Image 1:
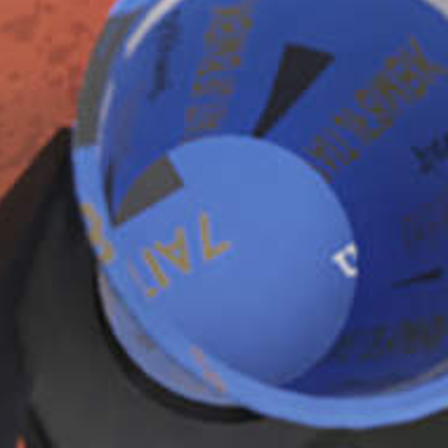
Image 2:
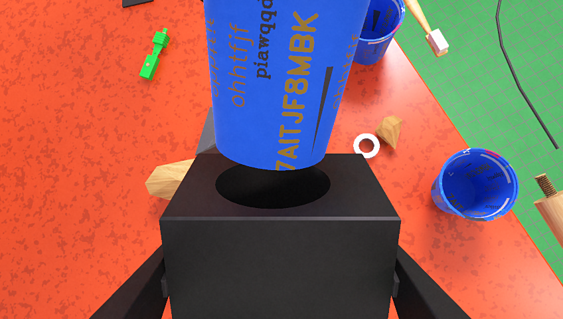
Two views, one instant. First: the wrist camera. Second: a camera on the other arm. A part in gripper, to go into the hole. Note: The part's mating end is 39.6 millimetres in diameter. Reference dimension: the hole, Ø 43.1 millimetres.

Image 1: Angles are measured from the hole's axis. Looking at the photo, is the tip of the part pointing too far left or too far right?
It's pointing too far left.
